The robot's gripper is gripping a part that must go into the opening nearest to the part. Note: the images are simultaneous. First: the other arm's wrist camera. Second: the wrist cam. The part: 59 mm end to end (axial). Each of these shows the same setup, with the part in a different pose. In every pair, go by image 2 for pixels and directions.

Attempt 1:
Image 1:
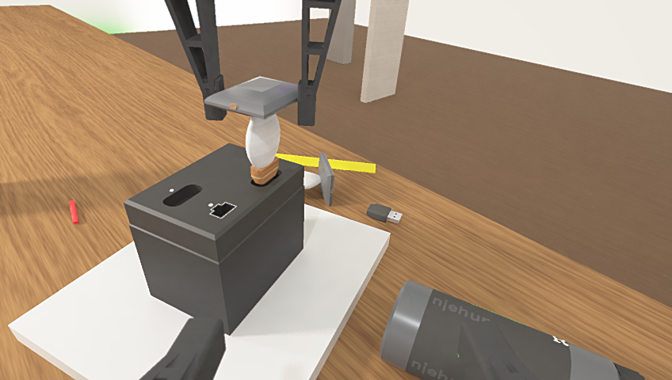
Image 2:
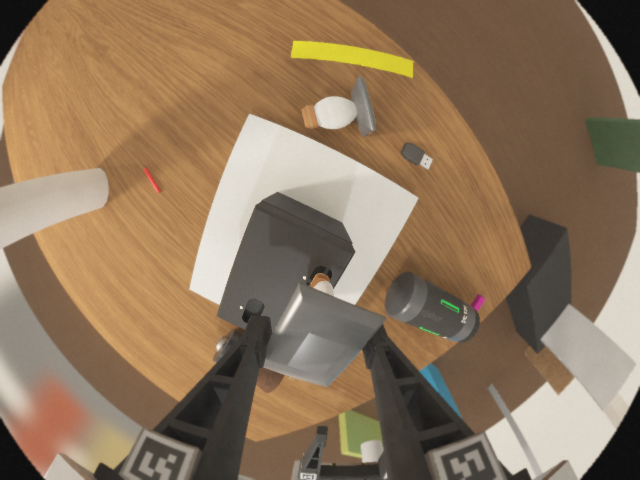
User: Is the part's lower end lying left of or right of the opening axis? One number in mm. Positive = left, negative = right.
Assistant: 0.5
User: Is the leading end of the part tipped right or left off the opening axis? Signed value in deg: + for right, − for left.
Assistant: 0.0
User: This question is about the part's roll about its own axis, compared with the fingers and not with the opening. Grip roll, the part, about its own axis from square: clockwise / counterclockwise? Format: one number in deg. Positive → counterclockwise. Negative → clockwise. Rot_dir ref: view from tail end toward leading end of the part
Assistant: -25.7
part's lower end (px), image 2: (316, 284)
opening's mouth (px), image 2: (317, 283)
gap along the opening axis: 0.2 mm

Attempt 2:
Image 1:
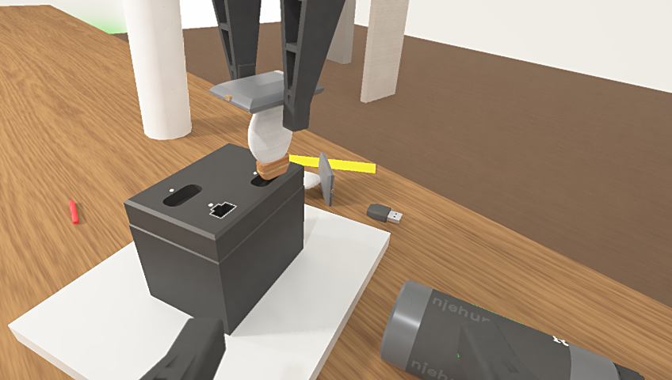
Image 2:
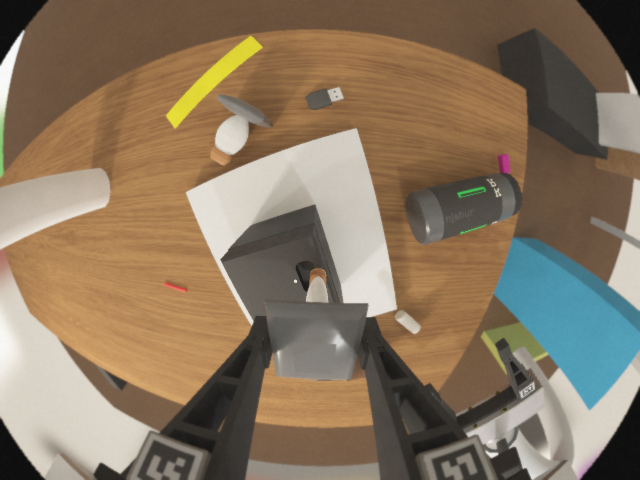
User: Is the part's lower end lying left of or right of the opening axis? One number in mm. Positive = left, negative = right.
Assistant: -5.9
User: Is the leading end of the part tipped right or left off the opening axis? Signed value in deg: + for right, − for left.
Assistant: 0.9
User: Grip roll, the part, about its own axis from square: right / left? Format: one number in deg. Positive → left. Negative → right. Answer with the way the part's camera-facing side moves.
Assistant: -1.0
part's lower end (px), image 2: (318, 279)
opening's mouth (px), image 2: (308, 277)
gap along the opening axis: 4.7 mm

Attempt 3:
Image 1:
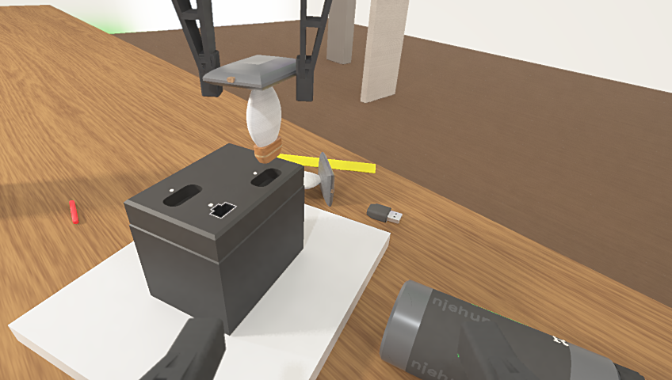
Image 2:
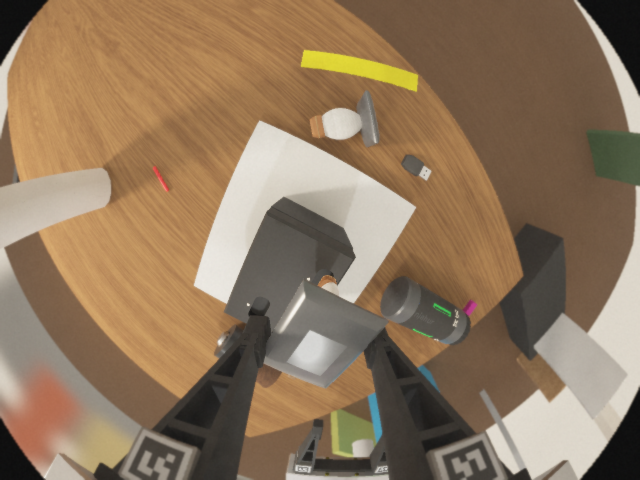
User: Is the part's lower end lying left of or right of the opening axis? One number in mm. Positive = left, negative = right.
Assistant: -2.1
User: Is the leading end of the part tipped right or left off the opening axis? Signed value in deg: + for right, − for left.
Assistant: 4.3
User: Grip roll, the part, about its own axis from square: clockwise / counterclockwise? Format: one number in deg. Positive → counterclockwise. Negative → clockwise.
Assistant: -27.8
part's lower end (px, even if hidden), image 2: (323, 286)
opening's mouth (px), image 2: (320, 284)
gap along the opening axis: 11.6 mm

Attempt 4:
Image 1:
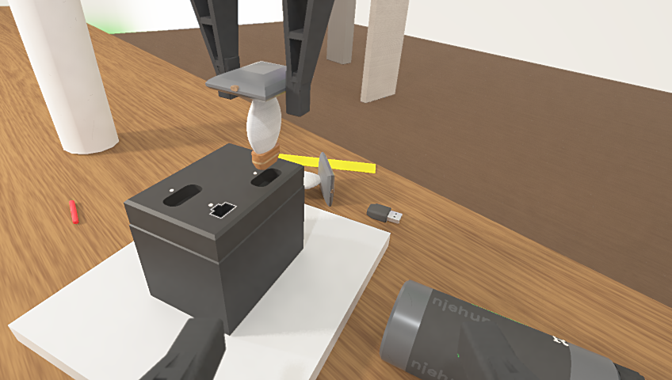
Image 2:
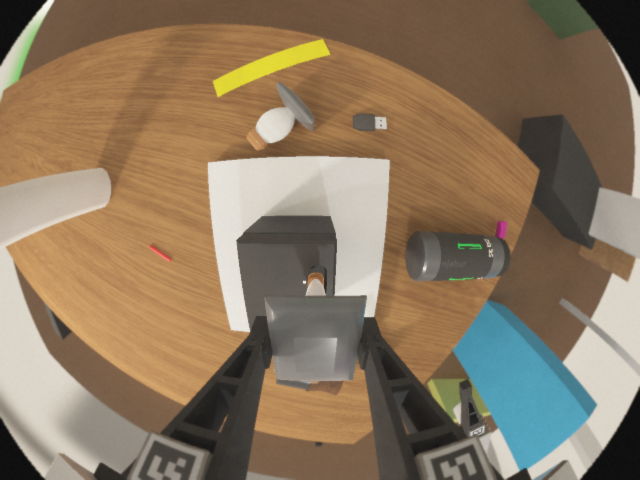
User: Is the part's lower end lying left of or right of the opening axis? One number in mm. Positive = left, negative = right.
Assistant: 1.3
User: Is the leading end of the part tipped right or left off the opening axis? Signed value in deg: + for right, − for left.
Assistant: 0.0
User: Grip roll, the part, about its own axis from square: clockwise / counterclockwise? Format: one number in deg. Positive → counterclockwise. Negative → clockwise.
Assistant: 0.0
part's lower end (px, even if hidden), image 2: (315, 284)
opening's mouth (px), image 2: (317, 282)
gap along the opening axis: 8.1 mm

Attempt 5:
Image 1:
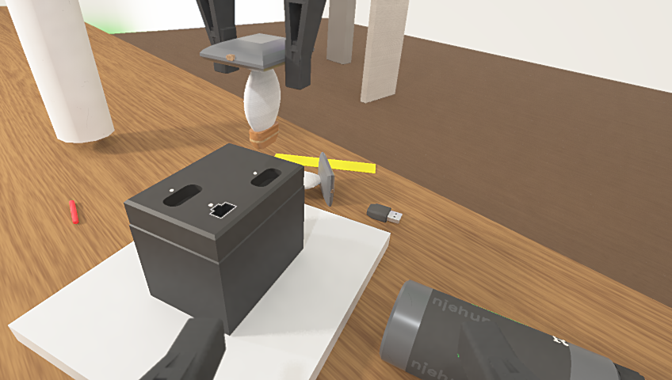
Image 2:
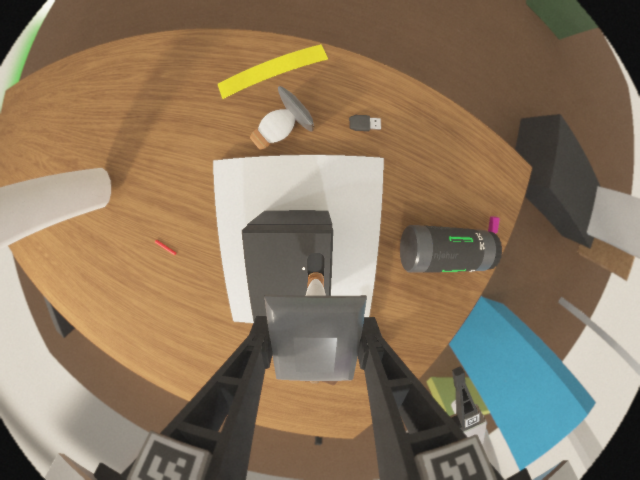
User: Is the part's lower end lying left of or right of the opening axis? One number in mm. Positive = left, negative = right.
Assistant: 0.0
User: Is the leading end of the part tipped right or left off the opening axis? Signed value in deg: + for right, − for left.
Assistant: 0.0
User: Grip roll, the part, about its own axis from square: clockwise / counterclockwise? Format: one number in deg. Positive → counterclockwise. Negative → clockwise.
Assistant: 0.0
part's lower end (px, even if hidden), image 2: (315, 284)
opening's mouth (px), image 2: (315, 268)
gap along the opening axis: 23.6 mm

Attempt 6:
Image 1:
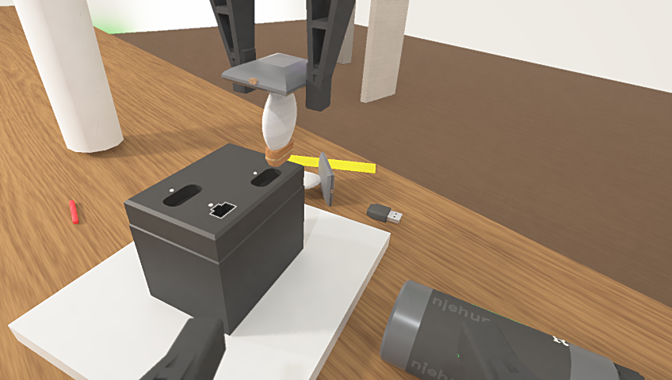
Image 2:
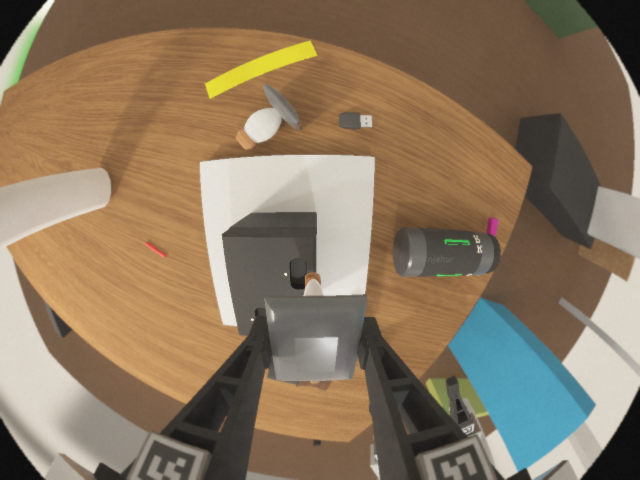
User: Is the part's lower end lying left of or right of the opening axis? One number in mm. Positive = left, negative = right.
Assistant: -9.7
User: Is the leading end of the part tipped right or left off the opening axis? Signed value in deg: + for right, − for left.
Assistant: -2.3
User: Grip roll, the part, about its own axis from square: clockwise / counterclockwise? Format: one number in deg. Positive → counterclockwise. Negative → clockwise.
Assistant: 0.0
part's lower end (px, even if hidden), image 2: (312, 284)
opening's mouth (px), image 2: (298, 274)
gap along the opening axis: 14.8 mm
